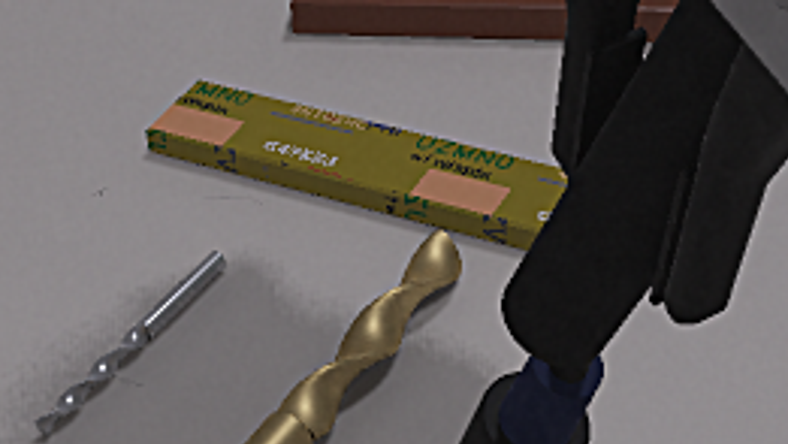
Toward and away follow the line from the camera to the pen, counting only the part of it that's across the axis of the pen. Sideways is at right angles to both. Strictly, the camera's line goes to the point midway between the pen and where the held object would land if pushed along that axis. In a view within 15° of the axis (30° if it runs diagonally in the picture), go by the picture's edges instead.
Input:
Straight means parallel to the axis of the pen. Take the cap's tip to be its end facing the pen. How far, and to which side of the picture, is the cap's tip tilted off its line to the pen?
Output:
4° to the left

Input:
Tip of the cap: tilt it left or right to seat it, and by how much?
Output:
Right by 4°

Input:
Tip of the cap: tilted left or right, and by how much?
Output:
Left by 4°

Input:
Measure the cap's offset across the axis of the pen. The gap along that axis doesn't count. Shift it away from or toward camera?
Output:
Away

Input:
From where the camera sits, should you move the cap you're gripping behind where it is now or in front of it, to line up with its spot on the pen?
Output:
Behind

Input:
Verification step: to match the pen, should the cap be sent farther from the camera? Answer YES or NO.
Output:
YES

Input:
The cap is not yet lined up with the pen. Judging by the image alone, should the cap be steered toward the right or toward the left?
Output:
Toward the right

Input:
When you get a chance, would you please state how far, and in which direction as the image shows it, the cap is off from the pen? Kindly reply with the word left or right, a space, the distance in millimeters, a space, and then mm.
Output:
left 4.1 mm

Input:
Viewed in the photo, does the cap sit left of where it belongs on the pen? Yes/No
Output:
Yes

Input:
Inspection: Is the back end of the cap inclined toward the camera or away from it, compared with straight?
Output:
The back end is inclined 5° away from the camera.

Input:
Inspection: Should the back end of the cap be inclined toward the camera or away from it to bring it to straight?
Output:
The back end should be inclined 5° toward the camera.
